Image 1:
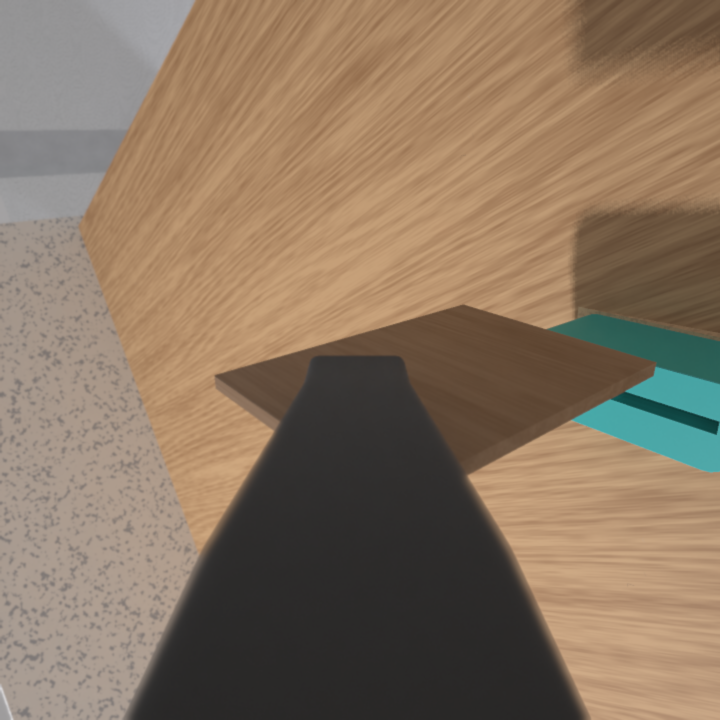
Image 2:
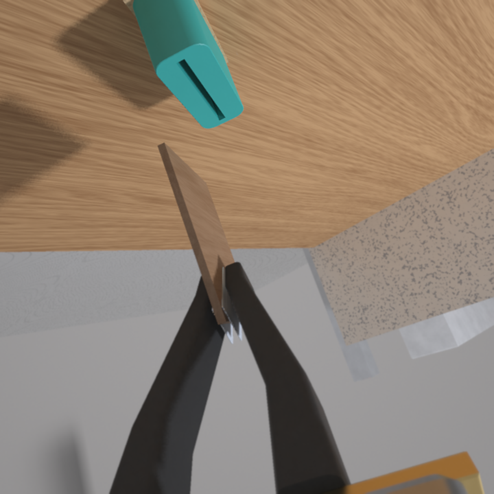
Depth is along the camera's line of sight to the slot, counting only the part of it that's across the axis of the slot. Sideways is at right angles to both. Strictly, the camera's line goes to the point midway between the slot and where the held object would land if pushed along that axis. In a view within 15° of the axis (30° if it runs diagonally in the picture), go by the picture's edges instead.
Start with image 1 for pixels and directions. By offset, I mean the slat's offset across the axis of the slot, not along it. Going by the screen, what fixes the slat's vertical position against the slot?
Bring it lower

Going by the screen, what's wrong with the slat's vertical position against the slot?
It's high

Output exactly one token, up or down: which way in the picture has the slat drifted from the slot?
up

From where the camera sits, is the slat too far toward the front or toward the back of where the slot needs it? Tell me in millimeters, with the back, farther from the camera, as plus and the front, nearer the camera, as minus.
-9.7 mm

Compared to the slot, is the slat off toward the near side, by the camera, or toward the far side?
Toward the near side, 9.7 mm.

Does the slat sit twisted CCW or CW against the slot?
It sits twisted 2° CW.

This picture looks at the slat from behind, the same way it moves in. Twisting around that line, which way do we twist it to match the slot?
Counterclockwise.

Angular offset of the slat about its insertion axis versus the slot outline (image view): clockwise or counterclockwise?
clockwise
